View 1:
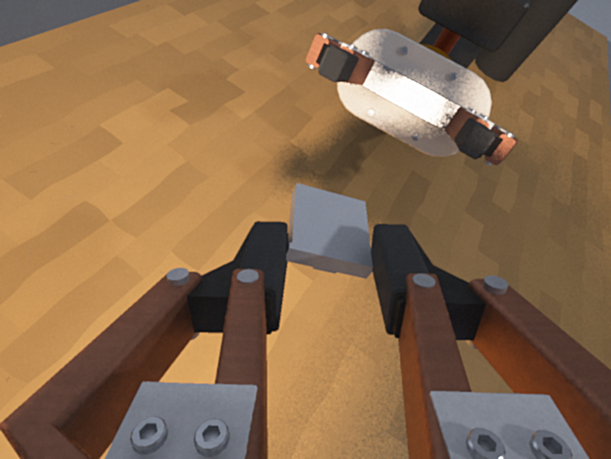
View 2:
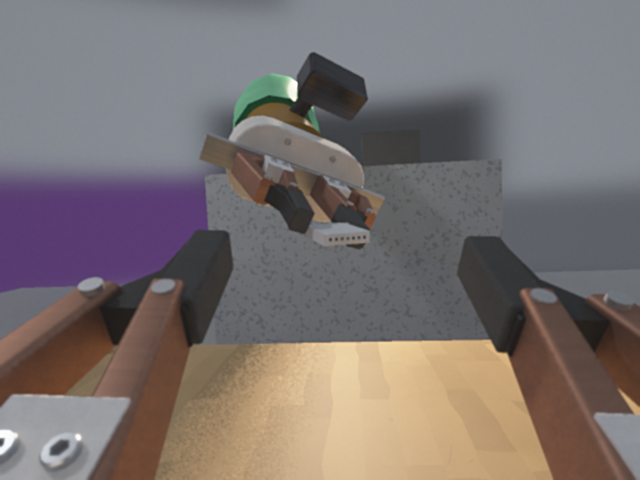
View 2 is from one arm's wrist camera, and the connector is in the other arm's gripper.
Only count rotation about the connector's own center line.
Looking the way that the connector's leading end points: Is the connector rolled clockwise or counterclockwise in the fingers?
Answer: Clockwise
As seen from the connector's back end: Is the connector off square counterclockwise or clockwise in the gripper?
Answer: Clockwise
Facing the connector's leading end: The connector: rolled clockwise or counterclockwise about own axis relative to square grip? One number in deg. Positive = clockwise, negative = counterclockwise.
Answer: -18
